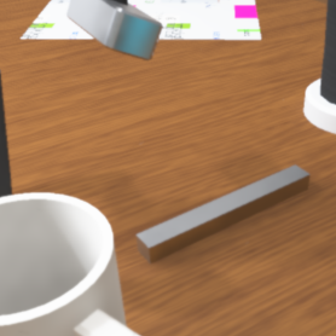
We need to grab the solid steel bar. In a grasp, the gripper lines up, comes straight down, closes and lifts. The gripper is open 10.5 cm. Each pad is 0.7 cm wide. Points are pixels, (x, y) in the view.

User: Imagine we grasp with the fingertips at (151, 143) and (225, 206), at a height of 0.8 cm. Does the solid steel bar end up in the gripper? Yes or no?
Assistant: No
